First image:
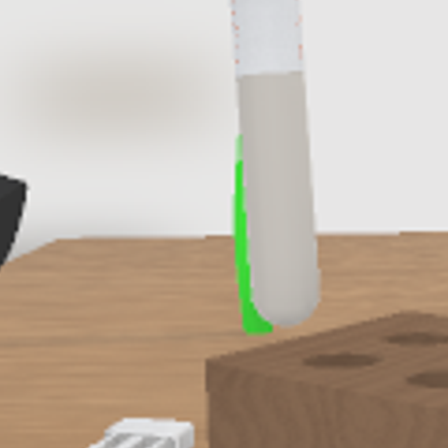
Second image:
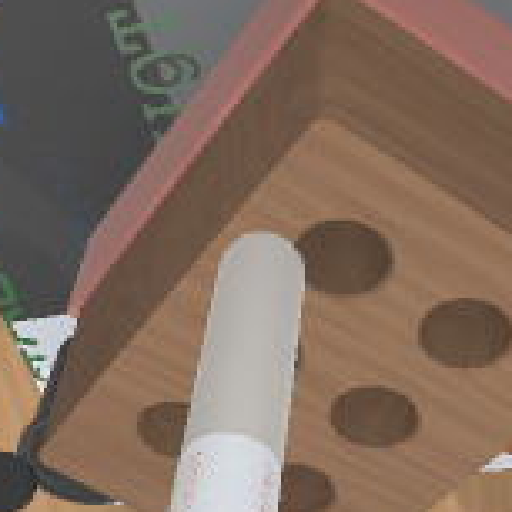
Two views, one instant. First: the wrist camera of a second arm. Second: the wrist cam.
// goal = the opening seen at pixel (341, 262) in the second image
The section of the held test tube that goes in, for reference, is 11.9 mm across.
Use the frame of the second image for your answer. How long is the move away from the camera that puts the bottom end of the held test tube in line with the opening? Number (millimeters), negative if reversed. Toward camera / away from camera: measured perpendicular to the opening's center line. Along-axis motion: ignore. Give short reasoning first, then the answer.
The second image: tip at (265, 250), opening at (341, 262)
The first image: tip at (287, 325), opening at (341, 358)
Let g be the gap along the axis, d the offset away from the second image's camera, and s the offset to the right in the second image
s ≈ -11.2 mm
In the second image it looks -0.8 mm out along the axis: 0.63 g + 0.78 d + 0.04 s = -0.8
In the first image it looks 6.0 mm out along the axis: 0.97 g - 0.04 d + 0.22 s = 6.0
Solving: g = 8.4 mm, d = -7.3 mm
Final answer: 7.3
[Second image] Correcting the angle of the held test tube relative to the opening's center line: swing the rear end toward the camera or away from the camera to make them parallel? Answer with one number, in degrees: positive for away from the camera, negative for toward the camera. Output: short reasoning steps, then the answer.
Tip at (265, 250)
30 mm back along its center line: (242, 391)
If it were straight, that would be at (243, 399)
The difference has a component of 8.1 px toward the camera
At about 5.69 px/mm, that's 8.1 / 5.69 = 1.4 mm
Its rear end leans asin(1.4 / 30) = 3° that way, so its tip points away from the camera
Final answer: 3
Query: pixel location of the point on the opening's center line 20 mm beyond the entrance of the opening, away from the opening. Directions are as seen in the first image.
(339, 251)
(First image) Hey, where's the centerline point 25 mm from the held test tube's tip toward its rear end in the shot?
(277, 183)
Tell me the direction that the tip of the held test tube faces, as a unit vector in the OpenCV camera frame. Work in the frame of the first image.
[0.07, 1.00, 0.06]
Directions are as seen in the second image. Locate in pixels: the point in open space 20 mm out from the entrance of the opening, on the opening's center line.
(334, 352)
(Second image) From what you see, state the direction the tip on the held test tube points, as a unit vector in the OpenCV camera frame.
[0.18, -0.71, 0.68]
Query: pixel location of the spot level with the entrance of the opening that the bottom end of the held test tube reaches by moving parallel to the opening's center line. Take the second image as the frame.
(270, 215)
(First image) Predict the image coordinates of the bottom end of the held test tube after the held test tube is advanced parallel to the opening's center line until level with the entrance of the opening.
(288, 371)
